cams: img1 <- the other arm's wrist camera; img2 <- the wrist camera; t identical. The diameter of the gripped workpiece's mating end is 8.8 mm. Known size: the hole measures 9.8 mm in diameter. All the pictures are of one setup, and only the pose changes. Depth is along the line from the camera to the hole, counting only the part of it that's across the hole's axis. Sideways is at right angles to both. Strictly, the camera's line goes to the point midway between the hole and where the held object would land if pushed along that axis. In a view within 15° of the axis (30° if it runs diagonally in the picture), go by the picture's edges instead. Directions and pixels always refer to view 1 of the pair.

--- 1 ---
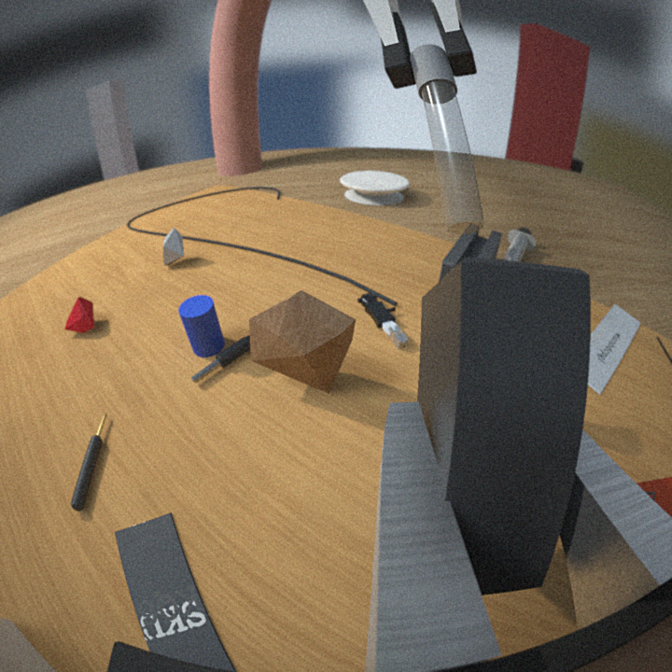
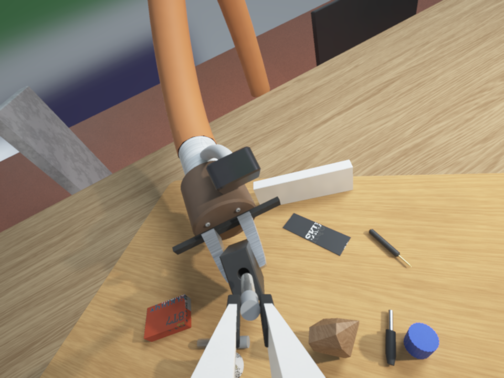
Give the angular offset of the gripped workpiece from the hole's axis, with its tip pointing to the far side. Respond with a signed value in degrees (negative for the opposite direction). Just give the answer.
0
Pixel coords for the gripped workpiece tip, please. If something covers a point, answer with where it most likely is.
(465, 228)
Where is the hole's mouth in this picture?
(481, 280)
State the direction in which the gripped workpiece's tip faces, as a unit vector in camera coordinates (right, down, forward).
[0.04, 1.00, -0.05]

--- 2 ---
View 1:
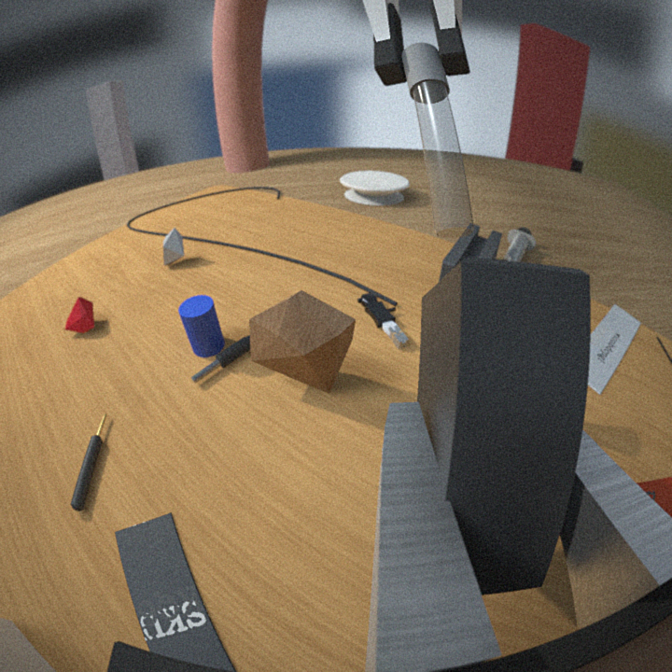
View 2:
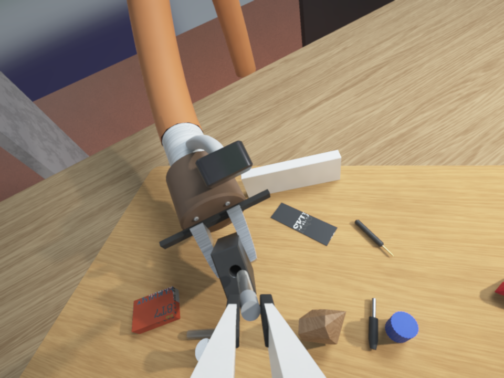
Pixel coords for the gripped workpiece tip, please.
(454, 233)
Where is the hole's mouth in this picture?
(481, 280)
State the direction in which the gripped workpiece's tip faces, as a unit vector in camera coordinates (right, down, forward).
[0.04, 1.00, -0.02]

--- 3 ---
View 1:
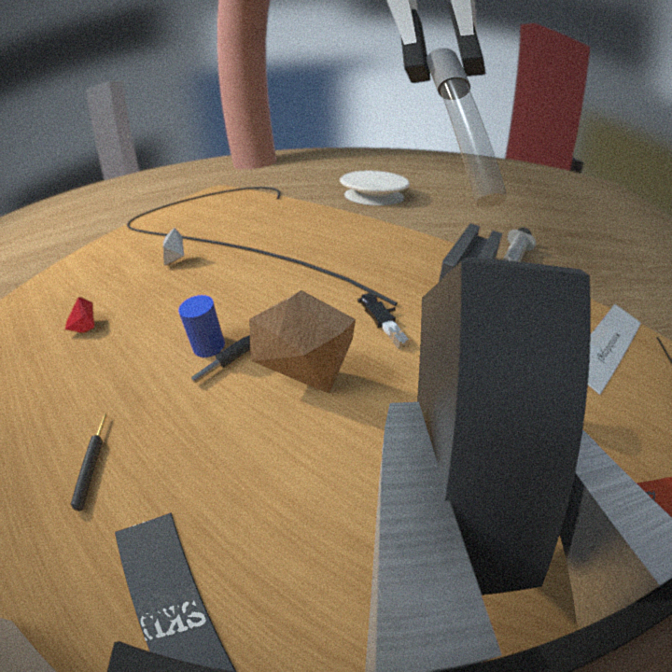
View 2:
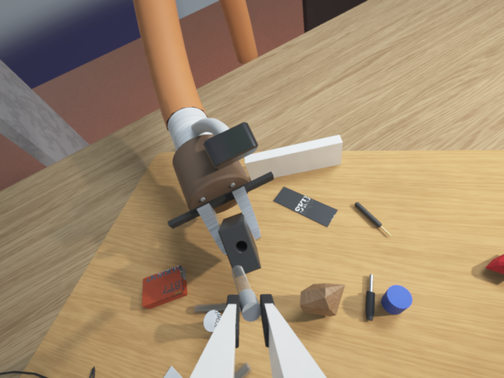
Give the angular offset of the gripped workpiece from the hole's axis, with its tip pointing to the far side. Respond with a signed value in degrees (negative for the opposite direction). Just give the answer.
-1
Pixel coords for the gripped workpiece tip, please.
(491, 200)
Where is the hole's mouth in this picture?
(481, 280)
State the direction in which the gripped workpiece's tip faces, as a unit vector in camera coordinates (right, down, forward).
[0.09, 0.99, -0.10]

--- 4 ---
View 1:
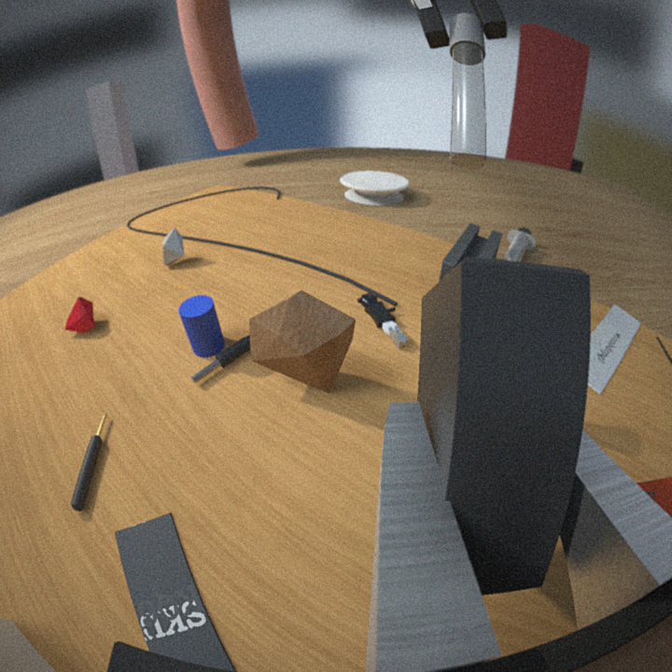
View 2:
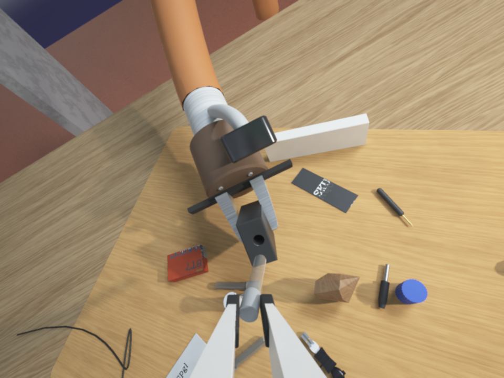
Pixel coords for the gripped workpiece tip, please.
(467, 161)
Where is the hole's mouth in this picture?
(481, 280)
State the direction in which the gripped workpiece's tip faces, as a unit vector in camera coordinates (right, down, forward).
[-0.16, 0.99, 0.01]

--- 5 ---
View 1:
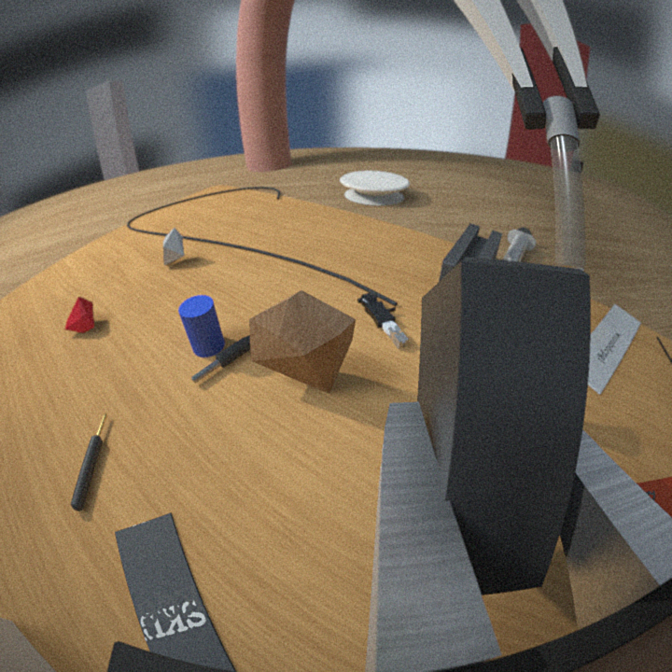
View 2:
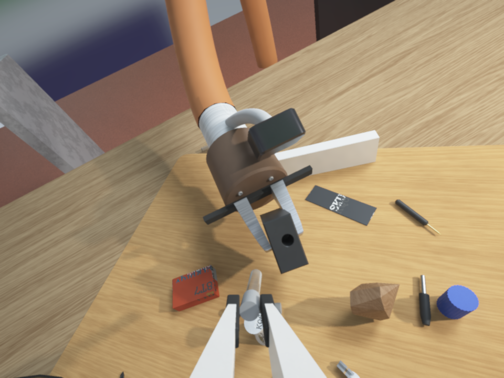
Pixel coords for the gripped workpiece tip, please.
(570, 269)
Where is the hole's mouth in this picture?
(481, 280)
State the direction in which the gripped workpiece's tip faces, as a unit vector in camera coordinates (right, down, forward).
[-0.12, 0.99, 0.04]
